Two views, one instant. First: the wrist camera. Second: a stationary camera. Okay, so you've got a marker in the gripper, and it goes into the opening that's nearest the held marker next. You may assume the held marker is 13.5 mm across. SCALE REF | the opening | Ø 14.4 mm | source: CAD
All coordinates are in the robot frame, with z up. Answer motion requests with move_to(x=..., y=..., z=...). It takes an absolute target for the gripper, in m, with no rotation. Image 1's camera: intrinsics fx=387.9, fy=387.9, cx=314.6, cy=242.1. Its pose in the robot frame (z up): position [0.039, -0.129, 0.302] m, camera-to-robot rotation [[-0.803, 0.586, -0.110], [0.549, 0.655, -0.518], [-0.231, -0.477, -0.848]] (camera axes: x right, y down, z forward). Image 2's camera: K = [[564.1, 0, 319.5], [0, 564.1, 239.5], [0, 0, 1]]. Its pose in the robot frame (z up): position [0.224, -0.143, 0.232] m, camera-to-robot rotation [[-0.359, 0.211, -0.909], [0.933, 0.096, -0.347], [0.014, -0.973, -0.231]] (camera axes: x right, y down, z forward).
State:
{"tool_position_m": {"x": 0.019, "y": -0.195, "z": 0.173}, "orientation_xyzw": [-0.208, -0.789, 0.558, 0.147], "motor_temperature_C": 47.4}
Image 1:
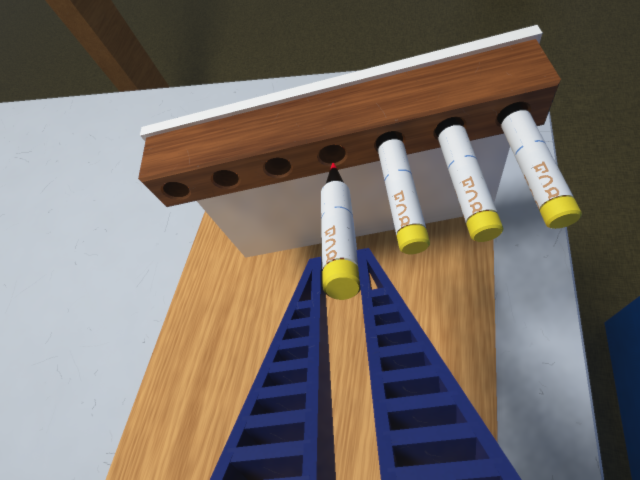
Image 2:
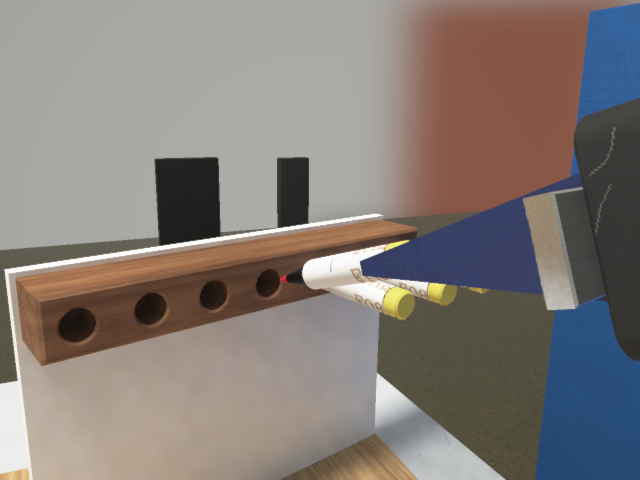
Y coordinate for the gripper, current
-0.195 m
